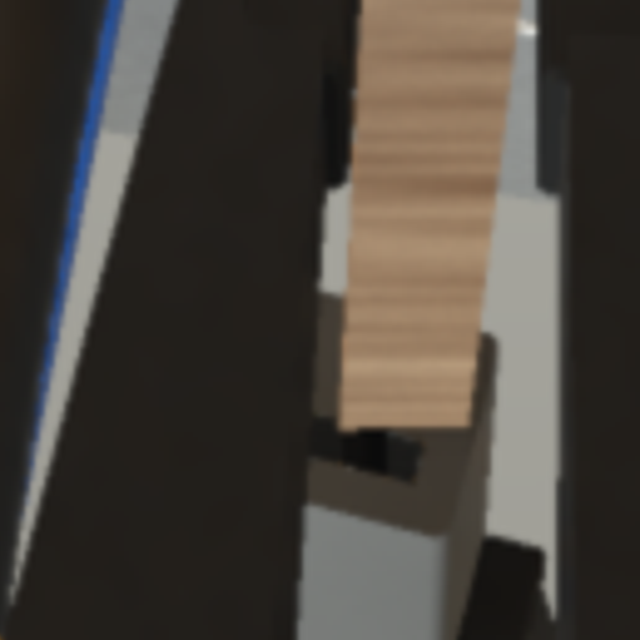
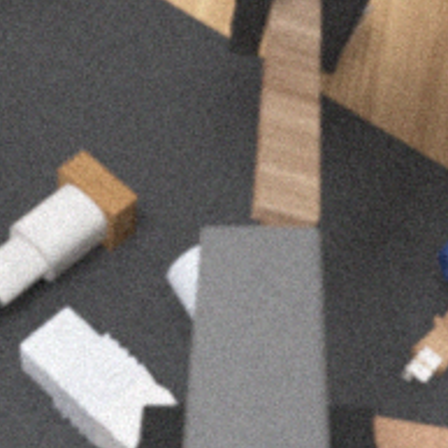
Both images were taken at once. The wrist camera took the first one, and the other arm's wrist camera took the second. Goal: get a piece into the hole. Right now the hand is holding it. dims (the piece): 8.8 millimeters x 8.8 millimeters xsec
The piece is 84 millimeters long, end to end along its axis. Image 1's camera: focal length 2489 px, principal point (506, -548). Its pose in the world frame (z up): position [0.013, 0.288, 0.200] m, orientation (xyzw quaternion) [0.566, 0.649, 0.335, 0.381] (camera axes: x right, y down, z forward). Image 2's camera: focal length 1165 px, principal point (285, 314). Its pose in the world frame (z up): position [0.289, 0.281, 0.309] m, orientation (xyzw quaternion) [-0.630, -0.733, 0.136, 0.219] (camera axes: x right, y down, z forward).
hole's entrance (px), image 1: (370, 408)
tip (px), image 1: (403, 369)
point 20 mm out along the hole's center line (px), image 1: (370, 266)
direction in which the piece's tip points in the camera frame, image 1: [-0.07, 0.74, 0.67]
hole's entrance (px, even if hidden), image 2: (260, 272)
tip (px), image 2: (278, 235)
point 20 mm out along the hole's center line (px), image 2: (261, 185)
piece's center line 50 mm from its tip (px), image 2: (287, 57)
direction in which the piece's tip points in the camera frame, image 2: [-0.02, 0.67, -0.74]
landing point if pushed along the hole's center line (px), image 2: (278, 271)
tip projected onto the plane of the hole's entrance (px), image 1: (402, 421)
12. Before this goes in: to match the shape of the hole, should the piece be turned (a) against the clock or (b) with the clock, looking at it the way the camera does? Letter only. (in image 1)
b
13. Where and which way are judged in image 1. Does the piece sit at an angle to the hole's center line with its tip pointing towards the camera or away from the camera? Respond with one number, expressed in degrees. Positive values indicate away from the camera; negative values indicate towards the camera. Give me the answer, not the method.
-0.2
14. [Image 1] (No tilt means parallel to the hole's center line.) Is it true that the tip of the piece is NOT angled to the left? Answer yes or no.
no
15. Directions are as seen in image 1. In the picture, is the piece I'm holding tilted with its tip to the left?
Yes
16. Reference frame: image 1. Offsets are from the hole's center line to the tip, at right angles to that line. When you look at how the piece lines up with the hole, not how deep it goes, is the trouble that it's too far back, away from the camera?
No
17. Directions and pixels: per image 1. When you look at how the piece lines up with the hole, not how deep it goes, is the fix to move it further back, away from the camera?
Yes
